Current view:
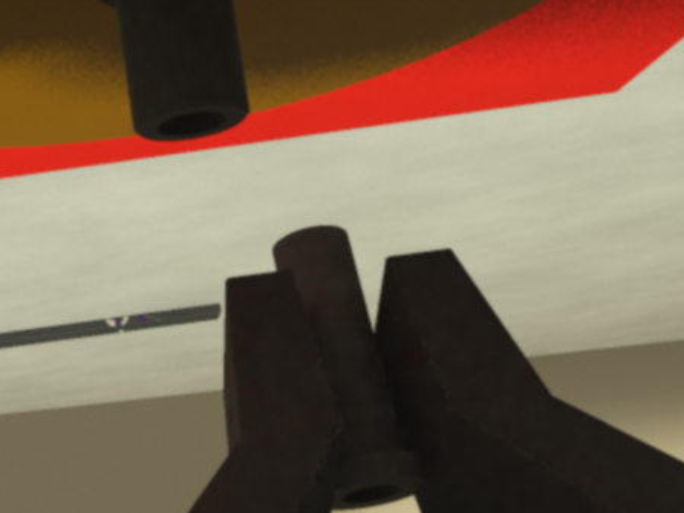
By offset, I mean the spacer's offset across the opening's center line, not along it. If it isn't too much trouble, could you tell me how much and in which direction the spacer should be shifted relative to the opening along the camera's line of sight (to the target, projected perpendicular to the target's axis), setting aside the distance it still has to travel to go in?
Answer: 6 mm away from the camera
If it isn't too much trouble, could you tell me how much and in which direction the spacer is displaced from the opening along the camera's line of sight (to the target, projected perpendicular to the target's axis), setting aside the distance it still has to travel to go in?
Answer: 6 mm toward the camera
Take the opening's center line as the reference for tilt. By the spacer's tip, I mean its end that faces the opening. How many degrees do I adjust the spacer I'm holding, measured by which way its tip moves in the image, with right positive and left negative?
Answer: 3.4°
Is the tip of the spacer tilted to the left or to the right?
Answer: The tip is tilted to the left.
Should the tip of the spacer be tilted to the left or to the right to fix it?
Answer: The tip should be tilted to the right.
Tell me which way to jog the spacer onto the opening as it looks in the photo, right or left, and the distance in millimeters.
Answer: Left, 9 millimeters
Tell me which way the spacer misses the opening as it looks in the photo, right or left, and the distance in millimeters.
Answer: Right, 9 millimeters
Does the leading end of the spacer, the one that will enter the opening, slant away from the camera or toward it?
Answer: away
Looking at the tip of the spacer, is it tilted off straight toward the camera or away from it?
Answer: Away
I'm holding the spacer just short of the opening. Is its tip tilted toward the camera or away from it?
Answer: Away from the camera.
